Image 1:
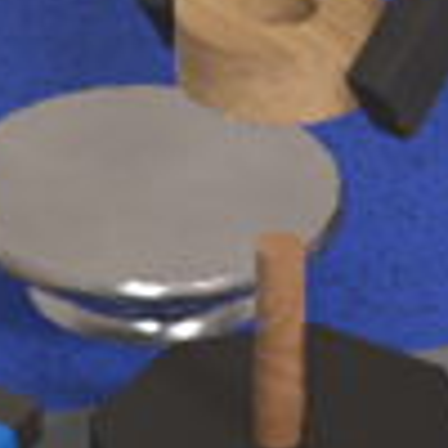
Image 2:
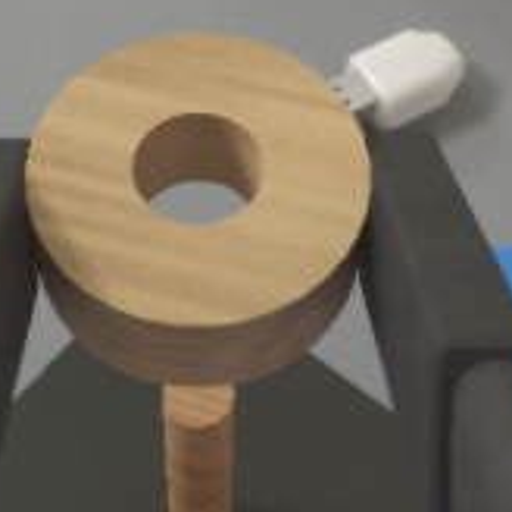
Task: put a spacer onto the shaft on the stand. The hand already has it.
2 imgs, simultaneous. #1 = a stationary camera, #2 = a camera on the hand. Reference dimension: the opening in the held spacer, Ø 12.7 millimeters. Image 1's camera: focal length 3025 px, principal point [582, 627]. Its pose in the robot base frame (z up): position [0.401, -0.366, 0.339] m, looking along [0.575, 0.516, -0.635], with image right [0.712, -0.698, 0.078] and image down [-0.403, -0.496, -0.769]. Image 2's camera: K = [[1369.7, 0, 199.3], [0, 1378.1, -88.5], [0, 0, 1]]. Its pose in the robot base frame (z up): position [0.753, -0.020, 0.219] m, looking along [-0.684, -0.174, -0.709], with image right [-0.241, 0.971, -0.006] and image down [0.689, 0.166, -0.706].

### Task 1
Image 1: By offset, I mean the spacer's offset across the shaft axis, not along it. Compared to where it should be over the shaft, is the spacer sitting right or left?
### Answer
left
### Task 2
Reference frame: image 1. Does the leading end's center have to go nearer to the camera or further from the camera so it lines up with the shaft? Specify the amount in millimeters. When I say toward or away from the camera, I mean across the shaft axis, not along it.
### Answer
further, 0.7 mm
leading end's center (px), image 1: [278, 73]
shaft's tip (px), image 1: [280, 245]
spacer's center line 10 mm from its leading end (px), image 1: [279, 16]
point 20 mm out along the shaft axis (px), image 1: [282, 140]
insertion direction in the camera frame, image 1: [-0.08, 0.77, 0.63]
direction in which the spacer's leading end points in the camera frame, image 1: [-0.07, 0.77, 0.63]
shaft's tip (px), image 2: [198, 392]
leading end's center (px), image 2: [198, 234]
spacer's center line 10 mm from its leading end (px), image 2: [198, 178]
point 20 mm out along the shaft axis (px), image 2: [197, 307]
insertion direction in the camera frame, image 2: [0.01, 0.71, 0.71]
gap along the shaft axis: 32.8 mm
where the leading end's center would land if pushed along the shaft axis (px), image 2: [200, 384]
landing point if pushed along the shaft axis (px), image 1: [275, 247]
